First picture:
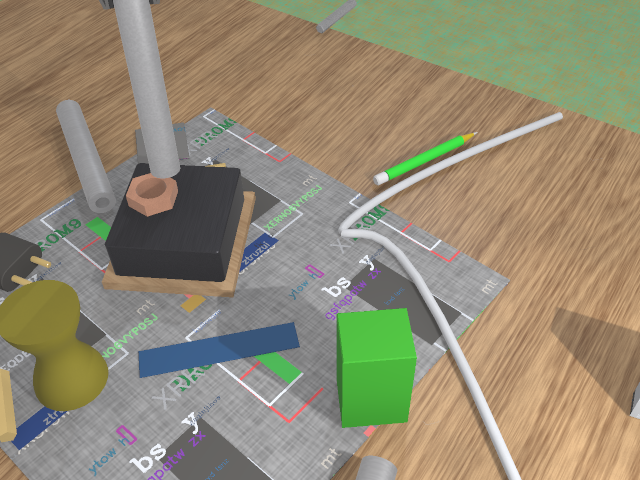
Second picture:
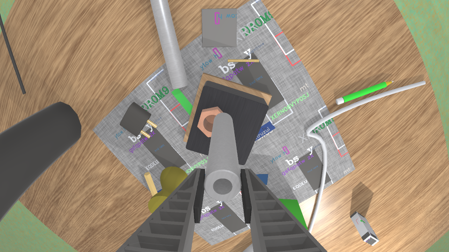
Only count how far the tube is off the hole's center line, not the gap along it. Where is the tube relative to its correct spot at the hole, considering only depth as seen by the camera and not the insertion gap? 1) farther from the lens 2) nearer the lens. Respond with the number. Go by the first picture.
1

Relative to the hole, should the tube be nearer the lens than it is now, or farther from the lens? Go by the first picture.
Nearer

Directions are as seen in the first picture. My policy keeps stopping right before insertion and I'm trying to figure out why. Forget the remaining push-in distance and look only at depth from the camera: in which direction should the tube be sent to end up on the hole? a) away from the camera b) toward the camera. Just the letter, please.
b

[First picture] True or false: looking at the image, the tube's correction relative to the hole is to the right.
False

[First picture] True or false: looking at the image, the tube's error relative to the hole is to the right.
True

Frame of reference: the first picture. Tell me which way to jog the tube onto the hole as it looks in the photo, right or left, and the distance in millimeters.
Left, 12.3 millimeters

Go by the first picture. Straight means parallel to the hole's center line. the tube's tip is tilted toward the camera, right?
yes

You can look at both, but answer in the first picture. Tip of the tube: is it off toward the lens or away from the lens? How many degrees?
Toward the lens, 6°
